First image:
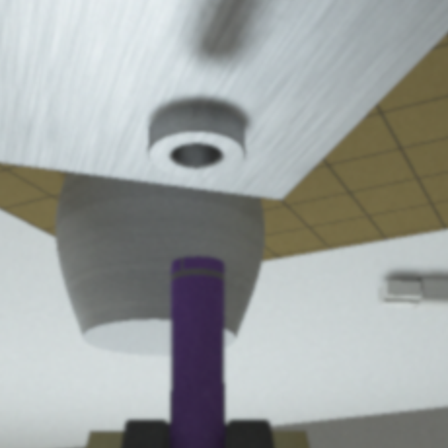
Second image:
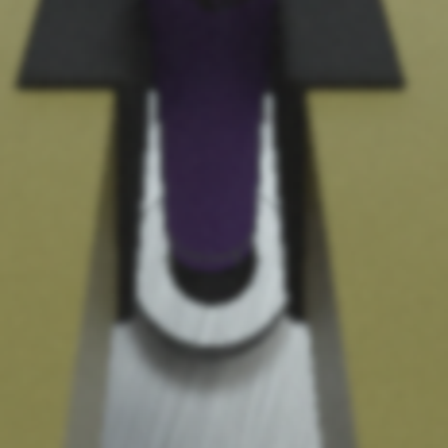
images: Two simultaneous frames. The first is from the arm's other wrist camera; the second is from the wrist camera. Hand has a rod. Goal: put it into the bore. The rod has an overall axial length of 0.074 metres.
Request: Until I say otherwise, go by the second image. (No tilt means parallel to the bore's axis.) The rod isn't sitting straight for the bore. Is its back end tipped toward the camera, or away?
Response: Away

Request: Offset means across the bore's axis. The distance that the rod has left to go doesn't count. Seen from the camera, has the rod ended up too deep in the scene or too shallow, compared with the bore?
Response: Too shallow
